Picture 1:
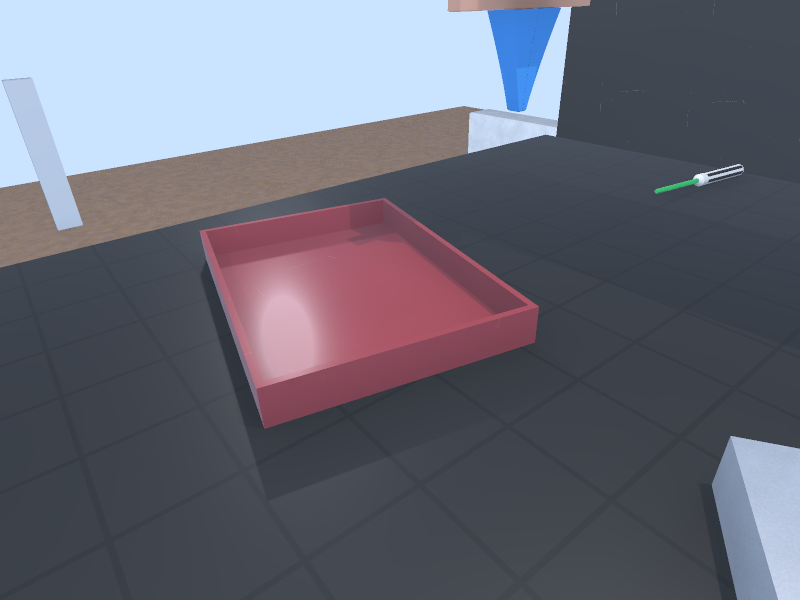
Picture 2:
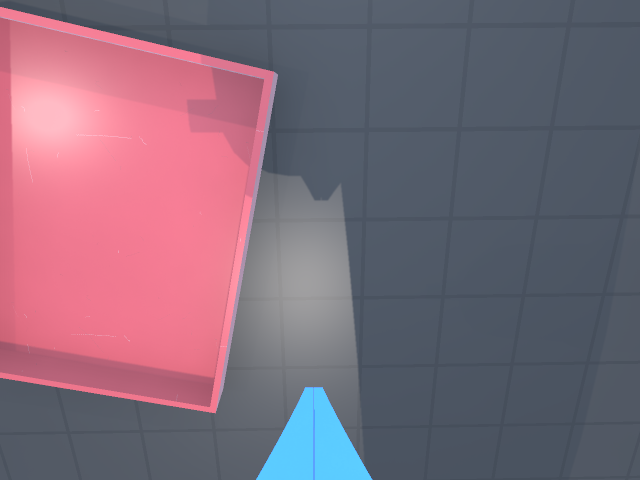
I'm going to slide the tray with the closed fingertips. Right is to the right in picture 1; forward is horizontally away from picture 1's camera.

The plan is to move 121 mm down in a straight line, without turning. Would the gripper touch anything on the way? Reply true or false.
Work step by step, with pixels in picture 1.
Path of the gripper's tip: [516, 110] to [502, 281]
Height above the table: 106 mm to -15 mm
After 106 mm, a finger hits the table at [502, 260].
Answer: true
